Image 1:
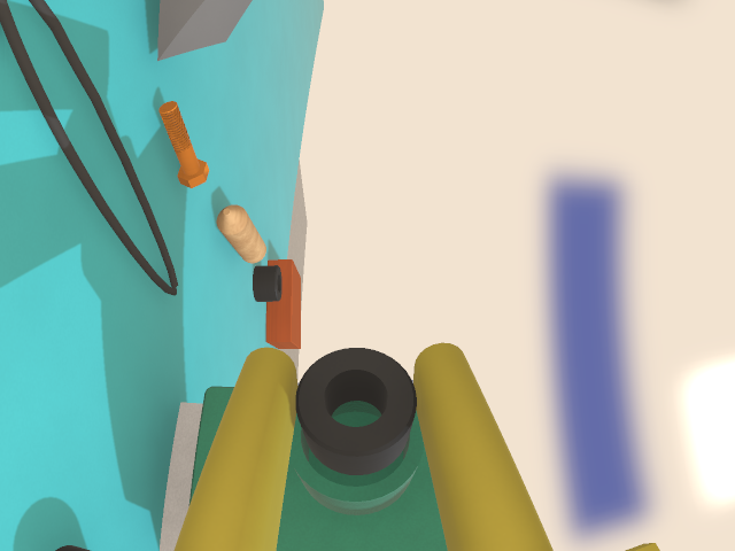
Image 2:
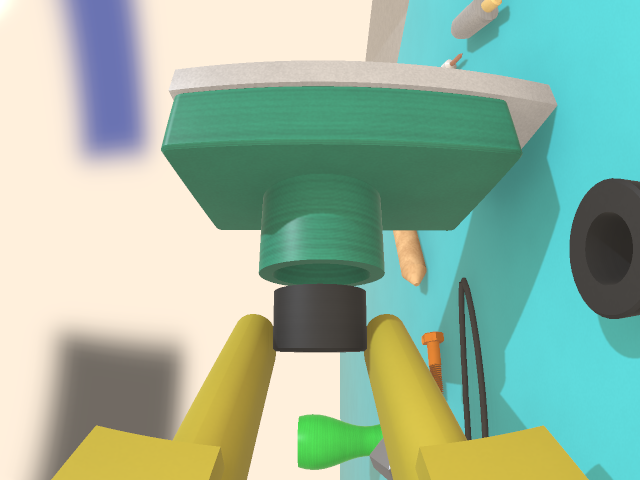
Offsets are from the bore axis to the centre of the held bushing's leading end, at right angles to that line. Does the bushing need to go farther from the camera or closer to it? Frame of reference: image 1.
Closer to the camera, by 1 mm.
